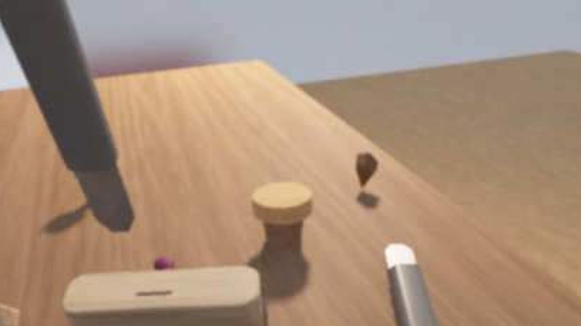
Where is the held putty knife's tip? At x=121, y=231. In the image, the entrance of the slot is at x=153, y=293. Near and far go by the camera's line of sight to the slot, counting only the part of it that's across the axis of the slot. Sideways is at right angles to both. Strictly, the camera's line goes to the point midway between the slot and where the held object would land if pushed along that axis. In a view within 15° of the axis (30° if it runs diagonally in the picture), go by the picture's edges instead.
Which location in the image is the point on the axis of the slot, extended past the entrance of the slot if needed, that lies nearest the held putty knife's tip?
x=133, y=230
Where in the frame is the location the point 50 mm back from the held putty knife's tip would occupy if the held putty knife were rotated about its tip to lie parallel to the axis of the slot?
x=80, y=114
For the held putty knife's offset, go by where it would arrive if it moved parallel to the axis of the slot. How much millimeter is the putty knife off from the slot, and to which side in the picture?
5 mm to the left
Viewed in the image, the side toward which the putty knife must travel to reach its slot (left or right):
Right
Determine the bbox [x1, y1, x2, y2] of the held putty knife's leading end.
[112, 230, 129, 232]
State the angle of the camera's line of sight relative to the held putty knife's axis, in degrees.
52°
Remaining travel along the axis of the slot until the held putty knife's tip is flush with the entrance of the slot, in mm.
37 mm
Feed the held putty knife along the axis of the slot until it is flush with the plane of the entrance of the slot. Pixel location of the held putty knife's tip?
x=142, y=294
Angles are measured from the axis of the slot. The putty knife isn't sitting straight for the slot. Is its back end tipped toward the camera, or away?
Toward
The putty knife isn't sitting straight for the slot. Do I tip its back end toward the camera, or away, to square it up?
Away
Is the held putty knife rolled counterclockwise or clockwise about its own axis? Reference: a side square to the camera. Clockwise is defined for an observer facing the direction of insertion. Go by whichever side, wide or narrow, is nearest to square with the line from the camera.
Clockwise
